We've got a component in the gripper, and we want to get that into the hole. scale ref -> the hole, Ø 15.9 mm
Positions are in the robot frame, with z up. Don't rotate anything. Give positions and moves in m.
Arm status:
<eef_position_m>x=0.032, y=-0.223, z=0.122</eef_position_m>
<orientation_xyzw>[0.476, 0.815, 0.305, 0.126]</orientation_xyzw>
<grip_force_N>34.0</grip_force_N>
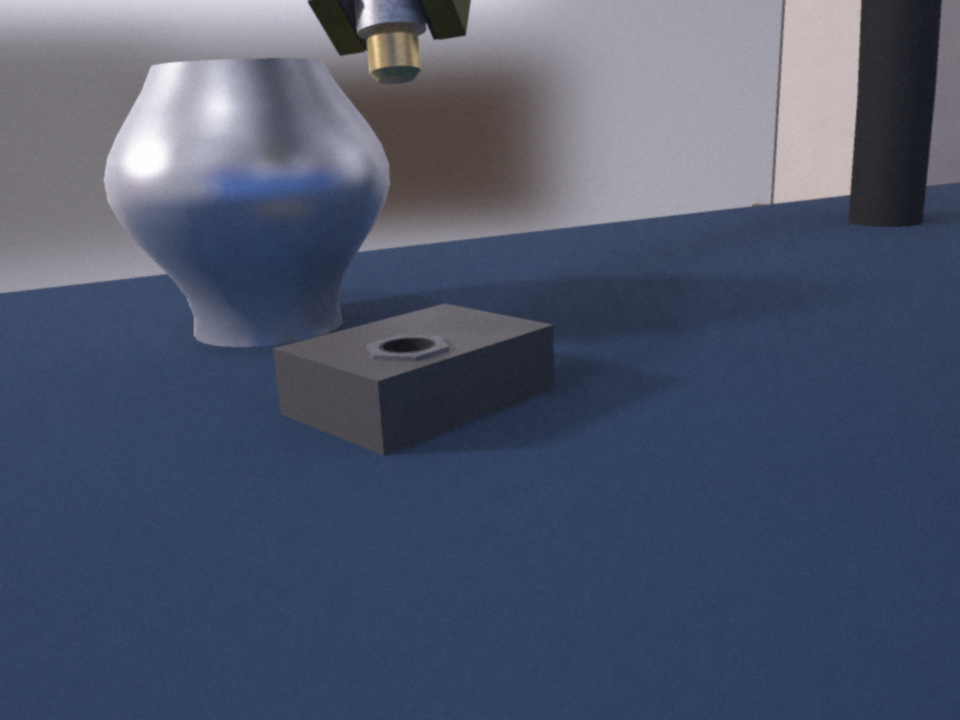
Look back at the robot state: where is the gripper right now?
x=0.032, y=-0.223, z=0.122

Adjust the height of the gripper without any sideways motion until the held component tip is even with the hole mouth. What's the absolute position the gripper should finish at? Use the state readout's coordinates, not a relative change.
x=0.032, y=-0.223, z=0.042
